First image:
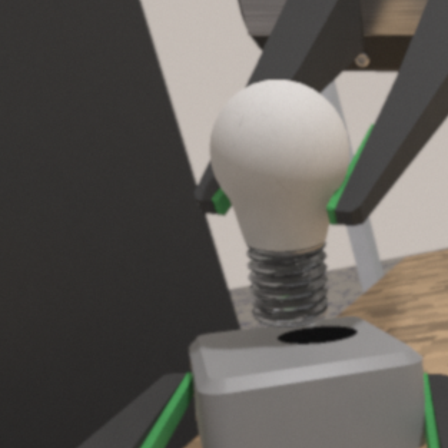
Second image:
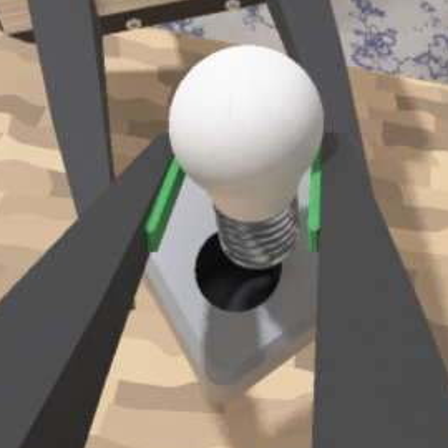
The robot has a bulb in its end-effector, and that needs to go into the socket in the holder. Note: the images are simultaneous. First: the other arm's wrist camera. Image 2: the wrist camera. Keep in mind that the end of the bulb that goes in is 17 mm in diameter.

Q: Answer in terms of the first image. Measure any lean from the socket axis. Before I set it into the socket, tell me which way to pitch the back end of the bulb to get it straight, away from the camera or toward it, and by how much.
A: Away from the camera by 14°

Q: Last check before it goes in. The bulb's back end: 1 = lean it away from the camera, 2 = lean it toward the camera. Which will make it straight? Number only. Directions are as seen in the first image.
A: 1

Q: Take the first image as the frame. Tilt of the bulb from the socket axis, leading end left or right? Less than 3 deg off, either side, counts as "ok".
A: ok

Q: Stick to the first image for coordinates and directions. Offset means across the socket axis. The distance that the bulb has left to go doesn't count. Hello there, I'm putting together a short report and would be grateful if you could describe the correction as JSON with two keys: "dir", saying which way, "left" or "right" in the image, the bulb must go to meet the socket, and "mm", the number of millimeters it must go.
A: {"dir": "right", "mm": 6}

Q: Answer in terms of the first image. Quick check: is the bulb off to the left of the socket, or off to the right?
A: It's off to the left.

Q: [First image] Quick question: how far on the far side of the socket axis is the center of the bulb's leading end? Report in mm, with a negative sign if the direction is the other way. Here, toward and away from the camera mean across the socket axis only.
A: -3

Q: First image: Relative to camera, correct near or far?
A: Far
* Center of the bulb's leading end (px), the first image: (290, 312)
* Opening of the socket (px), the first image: (317, 334)
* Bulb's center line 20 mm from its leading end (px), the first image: (285, 223)
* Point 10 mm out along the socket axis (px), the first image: (314, 290)
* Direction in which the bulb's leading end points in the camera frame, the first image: [0.00, 0.93, 0.37]
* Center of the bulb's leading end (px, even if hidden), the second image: (260, 233)
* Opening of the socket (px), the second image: (238, 266)
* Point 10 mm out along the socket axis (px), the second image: (239, 249)
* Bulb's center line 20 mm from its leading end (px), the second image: (253, 173)
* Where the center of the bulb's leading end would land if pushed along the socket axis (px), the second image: (258, 244)
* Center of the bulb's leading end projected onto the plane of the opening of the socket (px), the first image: (292, 339)

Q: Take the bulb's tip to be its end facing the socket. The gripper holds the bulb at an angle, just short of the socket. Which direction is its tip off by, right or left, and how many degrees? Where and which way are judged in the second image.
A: Right, 7 degrees

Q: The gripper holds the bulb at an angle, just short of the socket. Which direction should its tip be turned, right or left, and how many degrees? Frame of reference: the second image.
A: Left, 7 degrees
